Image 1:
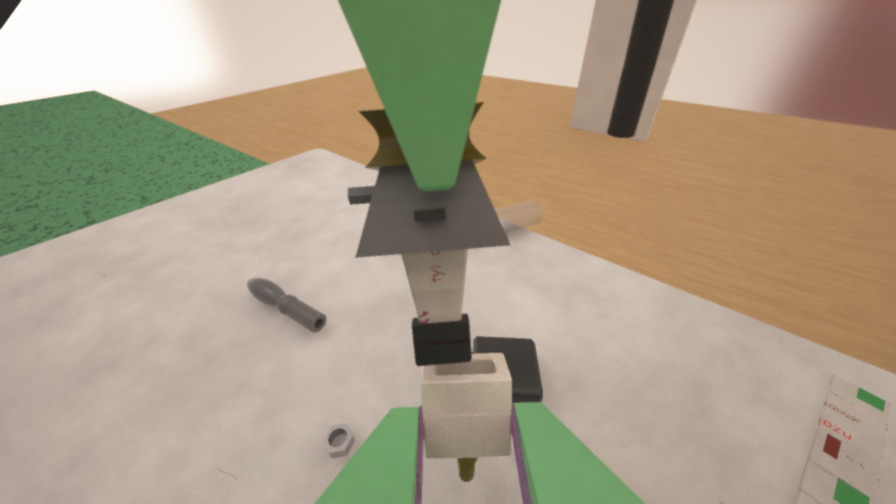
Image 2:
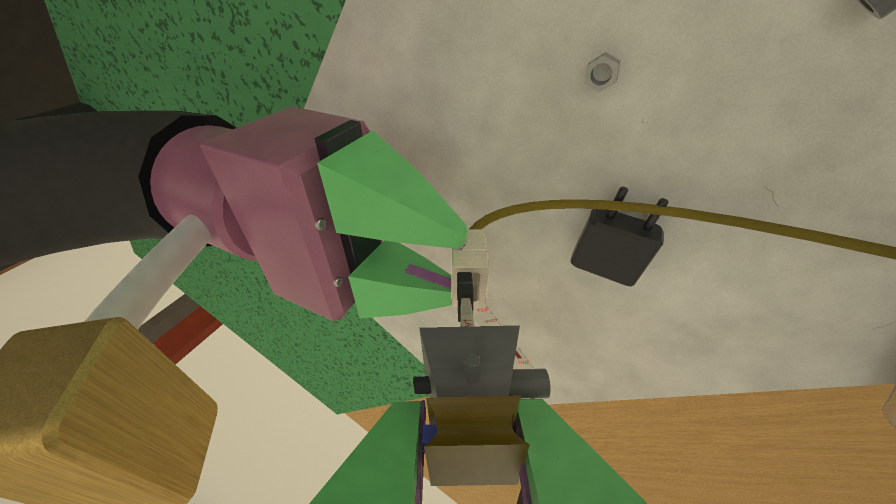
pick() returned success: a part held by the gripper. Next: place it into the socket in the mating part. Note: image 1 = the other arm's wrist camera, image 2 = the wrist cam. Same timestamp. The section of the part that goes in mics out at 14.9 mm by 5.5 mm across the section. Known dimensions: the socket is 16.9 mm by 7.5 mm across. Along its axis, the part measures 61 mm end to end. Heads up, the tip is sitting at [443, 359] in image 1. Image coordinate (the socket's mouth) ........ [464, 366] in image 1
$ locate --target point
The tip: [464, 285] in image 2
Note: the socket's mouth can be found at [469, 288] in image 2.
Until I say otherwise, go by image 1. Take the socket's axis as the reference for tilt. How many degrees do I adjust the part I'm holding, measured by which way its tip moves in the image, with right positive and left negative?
-2.2°
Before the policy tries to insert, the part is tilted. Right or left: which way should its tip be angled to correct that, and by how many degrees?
Left, 2.2 degrees
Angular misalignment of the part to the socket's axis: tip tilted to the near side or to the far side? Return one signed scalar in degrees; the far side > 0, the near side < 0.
-0.3
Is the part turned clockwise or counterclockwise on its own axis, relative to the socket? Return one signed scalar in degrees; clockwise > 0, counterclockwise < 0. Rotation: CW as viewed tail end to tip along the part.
-1.6
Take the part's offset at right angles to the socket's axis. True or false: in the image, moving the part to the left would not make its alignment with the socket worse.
False
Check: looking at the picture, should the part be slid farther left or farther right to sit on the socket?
Farther right
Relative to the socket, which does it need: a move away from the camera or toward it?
away
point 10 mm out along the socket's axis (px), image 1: [463, 332]
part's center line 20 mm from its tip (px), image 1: [437, 288]
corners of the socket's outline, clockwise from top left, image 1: [434, 360], [493, 358], [497, 372], [433, 374]
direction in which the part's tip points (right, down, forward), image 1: [0.07, 0.98, 0.20]
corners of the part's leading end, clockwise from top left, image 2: [457, 272], [471, 271], [470, 298], [457, 298]
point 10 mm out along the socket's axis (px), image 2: [471, 308]
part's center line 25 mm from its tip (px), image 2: [467, 340]
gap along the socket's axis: 3.8 mm
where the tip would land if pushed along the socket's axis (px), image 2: [463, 278]
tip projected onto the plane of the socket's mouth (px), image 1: [444, 372]
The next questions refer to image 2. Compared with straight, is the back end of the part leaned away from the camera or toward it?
Toward the camera
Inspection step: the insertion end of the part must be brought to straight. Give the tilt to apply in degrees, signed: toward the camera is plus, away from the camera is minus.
2.1°
